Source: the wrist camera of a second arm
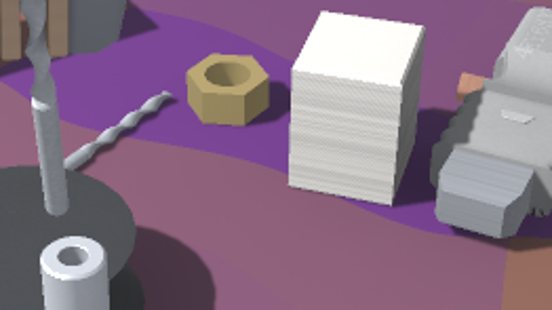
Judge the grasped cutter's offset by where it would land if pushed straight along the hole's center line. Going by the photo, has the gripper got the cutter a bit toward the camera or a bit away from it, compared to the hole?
A bit toward the camera, 1.5 mm.
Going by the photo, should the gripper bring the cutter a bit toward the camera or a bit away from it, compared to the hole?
A bit away from the camera, 1.5 mm.
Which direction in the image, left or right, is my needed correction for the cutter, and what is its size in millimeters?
Right, 1.6 mm
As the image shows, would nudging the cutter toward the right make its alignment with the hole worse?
No
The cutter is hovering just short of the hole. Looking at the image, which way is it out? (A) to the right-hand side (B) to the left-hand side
B
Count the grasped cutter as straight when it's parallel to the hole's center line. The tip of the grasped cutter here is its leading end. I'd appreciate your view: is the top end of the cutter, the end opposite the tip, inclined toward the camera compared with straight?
Yes
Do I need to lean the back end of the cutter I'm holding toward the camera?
No.
